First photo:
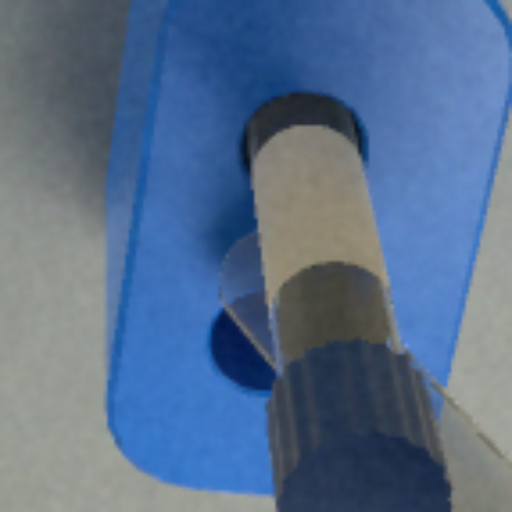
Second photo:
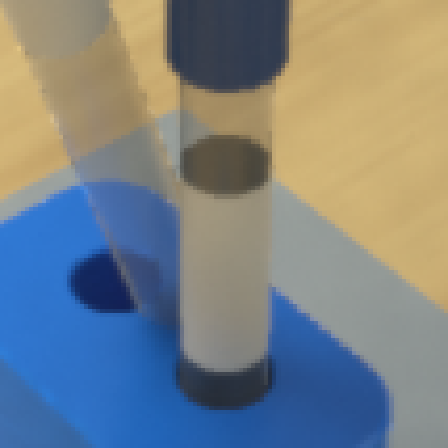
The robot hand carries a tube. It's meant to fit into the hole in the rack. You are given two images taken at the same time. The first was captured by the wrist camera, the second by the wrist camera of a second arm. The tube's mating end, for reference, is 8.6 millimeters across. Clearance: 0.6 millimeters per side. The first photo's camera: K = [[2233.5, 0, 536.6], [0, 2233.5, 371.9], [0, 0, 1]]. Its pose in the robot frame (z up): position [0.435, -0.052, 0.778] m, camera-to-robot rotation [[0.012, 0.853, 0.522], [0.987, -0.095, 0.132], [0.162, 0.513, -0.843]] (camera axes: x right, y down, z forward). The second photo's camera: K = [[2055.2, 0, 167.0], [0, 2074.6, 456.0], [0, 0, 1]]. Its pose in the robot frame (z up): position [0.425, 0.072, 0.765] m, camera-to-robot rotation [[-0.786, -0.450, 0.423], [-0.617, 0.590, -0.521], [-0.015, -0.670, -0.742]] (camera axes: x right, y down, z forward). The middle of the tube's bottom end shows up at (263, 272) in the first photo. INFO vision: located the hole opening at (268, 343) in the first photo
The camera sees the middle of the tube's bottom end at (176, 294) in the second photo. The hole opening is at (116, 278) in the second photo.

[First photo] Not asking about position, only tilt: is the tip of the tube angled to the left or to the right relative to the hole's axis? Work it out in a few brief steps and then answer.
Tip at (263, 272)
30 mm back along its center line: (424, 456)
If it were straight, that would be at (289, 478)
The difference has a component of 137.9 px to the right
At about 14.38 px/mm, that's 137.9 / 14.38 = 9.6 mm
Its back end leans asin(9.6 / 30) = 19° that way, so its tip points to the left
Answer: left

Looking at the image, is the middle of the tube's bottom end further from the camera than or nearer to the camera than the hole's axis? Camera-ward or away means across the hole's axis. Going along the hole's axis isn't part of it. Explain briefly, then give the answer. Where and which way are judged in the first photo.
The first photo: tip at (263, 272), hole at (268, 343)
The second photo: tip at (176, 294), hole at (116, 278)
Let g be the gap along the axis, d the offset away from the first photo's camera, and s the offset to the right in the first photo
s ≈ 0.3 mm
In the first photo it looks -5.7 mm out along the axis: 0.51 g + 0.86 d = -5.7
In the second photo it looks -1.8 mm out along the axis: 0.73 g + 0.43 d - 0.53 s = -1.8
Solving: g = 2.5 mm, d = -8.1 mm
Answer: nearer

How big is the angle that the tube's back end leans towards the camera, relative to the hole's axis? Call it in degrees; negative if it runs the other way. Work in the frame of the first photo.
-1
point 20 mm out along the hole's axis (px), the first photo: (284, 476)
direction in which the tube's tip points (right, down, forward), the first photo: [-0.47, -0.47, 0.75]
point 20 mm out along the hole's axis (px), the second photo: (109, 128)
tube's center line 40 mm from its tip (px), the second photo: (76, 51)
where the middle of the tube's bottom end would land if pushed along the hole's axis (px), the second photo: (176, 311)
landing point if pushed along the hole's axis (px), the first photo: (261, 257)
